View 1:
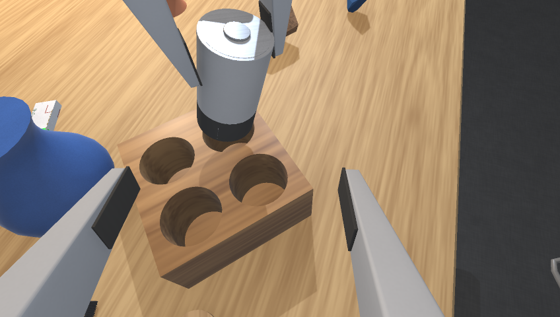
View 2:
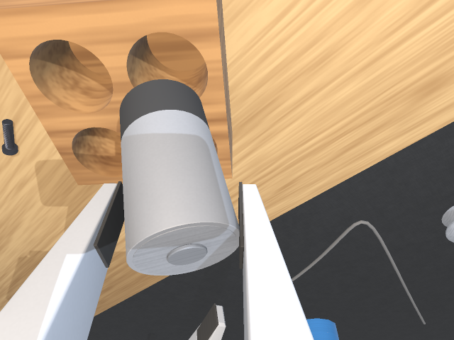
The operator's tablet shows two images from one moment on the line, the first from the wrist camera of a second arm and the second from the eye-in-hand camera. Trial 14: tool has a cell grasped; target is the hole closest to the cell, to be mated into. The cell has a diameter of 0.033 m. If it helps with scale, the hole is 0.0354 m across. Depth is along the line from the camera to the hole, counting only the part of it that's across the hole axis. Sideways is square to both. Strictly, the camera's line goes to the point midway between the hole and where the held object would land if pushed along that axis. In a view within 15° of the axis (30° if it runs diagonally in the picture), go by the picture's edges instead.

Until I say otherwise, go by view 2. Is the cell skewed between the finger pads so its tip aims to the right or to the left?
left
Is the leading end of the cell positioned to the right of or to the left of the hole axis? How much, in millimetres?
3.1 mm right
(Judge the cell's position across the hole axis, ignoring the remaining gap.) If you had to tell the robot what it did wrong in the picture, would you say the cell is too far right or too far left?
I'd say it's too far right.
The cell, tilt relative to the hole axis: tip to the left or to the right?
left
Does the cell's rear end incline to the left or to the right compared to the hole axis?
right
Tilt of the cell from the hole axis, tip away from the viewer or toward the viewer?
toward
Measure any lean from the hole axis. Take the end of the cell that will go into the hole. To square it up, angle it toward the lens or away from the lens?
Away from the lens
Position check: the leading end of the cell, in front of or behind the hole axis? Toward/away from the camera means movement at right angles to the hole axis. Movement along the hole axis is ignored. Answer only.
behind
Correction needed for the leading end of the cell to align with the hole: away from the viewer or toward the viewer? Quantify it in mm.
6.9 mm toward
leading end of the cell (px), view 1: [225, 118]
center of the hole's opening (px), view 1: [228, 130]
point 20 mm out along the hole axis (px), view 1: [221, 110]
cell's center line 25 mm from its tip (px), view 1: [229, 90]
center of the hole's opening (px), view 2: [167, 74]
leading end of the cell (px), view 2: [162, 113]
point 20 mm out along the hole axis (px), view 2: [159, 96]
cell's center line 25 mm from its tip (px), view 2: [170, 159]
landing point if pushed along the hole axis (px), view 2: [170, 89]
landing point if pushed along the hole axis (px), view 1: [232, 138]
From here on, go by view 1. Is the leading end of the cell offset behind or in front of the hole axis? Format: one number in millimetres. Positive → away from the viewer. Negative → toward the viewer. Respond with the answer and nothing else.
-7.6
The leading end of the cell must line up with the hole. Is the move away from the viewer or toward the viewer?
away
